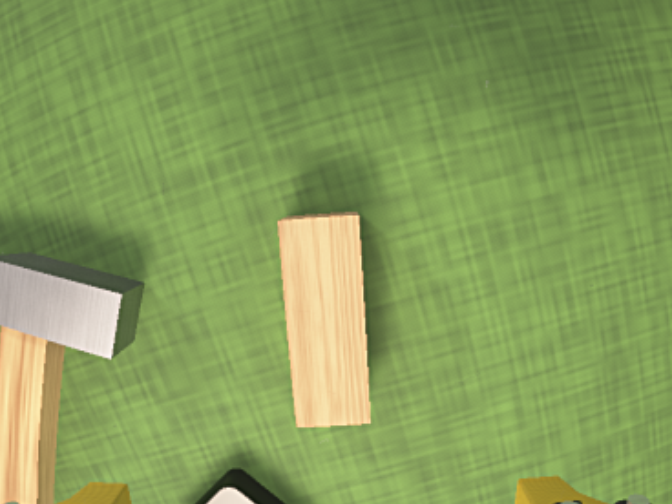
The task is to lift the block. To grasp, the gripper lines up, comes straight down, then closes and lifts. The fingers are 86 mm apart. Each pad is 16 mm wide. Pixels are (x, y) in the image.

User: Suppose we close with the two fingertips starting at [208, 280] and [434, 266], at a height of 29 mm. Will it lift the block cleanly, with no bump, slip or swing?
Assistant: Yes.
